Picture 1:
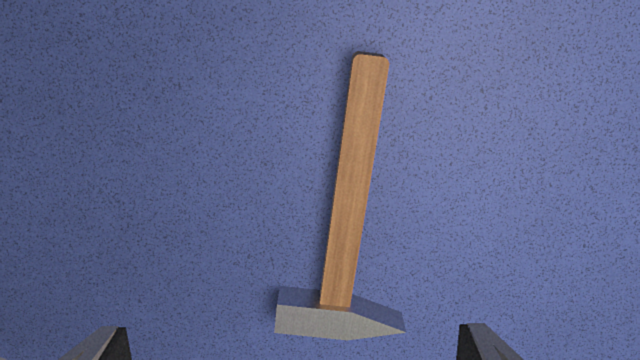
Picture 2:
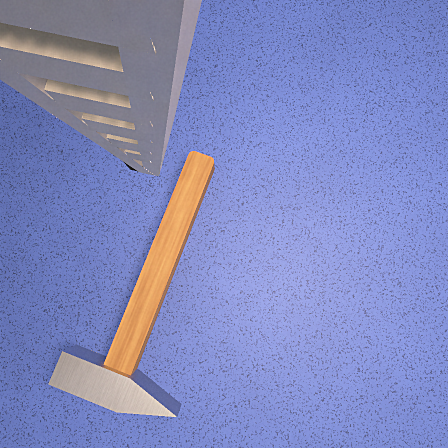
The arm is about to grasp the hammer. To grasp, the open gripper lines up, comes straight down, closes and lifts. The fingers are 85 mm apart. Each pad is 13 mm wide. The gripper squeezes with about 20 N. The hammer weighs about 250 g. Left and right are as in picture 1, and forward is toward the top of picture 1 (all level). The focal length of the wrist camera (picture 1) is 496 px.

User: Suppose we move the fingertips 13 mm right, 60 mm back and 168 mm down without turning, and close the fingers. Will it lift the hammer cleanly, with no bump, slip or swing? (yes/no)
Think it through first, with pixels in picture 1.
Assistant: Open fingertips: (264, 245) and (401, 243)
Their height above the table: 7 mm
Way in: clear.
The fingers overlap it by 9 mm from their tips.
Width at the pads: 19 mm
Once gripped, the pads press on it head-on.
Weight: about 250 g
Center of mass: (330, 301), 40 mm horizontally from the middle of where it's gripped
The pads can hold that.
Answer: yes
